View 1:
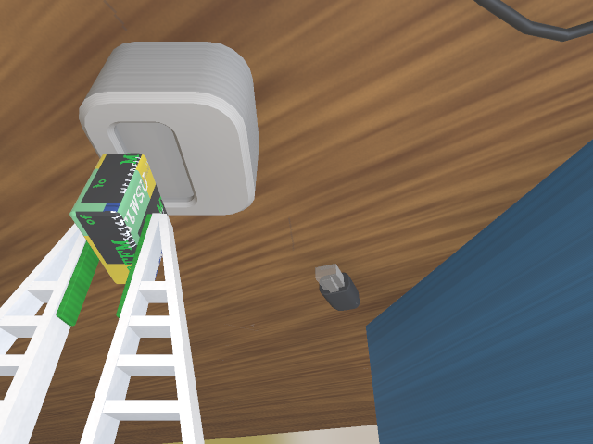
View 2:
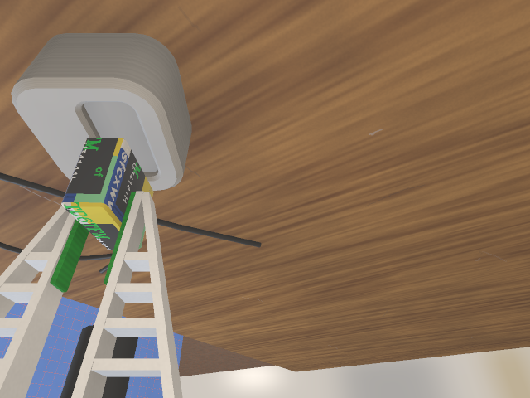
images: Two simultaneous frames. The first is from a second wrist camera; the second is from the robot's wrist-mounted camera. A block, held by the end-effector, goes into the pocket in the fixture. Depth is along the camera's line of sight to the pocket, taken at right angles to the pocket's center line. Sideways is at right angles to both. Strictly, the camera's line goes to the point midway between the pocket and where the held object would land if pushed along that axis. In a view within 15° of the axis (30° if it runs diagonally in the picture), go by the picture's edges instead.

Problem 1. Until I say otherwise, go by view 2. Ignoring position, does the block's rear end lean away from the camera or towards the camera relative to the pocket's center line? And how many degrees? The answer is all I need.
5° away
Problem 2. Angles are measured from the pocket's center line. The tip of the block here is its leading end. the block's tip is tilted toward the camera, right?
yes
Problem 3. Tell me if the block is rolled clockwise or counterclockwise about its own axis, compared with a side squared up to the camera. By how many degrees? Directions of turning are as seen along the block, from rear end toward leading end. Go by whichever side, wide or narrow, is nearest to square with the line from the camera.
29° counterclockwise
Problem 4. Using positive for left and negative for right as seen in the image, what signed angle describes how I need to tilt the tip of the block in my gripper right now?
-2°
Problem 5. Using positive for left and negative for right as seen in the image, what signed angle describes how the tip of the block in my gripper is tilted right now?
2°
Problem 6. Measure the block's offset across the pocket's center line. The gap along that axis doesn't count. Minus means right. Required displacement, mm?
2.3 mm
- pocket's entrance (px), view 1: (157, 170)
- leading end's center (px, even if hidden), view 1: (140, 192)
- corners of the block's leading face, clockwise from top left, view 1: (105, 154), (143, 153), (169, 223), (138, 223)
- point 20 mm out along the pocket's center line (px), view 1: (139, 225)
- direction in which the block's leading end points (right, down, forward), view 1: [-0.01, -0.74, 0.67]
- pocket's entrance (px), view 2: (122, 146)
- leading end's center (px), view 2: (124, 167)
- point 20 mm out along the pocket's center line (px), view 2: (104, 196)
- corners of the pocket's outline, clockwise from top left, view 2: (75, 104), (130, 104), (160, 179), (116, 179)
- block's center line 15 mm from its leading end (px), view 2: (111, 210)
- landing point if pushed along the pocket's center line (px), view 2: (131, 146)
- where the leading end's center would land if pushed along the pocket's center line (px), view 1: (148, 169)
